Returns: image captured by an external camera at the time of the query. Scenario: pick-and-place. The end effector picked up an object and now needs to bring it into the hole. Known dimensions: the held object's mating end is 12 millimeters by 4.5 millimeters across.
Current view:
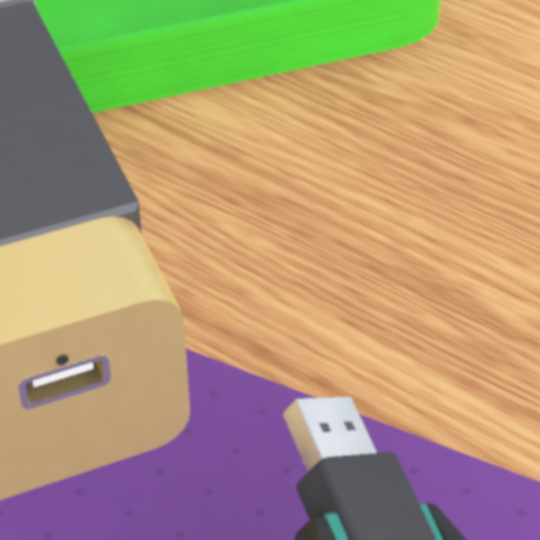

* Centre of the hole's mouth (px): (65, 382)
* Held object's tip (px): (316, 404)
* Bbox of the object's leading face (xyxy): [281, 395, 351, 413]
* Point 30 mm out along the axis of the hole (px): (126, 528)
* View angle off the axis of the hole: 48.5°
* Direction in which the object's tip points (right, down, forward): [-0.37, -0.76, 0.54]
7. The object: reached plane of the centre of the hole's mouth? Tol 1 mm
No
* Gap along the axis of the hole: 10.3 mm
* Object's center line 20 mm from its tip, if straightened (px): (369, 495)
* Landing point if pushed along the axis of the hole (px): (291, 361)
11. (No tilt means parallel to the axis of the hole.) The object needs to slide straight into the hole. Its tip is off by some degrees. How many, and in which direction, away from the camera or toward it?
13.7 degrees, toward the camera.
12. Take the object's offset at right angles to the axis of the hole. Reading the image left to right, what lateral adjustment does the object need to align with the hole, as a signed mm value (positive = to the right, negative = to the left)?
-34.1 mm
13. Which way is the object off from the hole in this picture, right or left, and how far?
Right, 34.1 mm
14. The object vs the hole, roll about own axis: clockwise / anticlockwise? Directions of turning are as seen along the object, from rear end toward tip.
Clockwise
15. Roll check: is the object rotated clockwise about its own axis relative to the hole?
Yes
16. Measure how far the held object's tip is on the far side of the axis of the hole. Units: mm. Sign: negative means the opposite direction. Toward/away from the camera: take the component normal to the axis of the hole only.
21.6
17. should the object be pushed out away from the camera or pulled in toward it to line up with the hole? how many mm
pulled in toward the camera, 21.6 mm
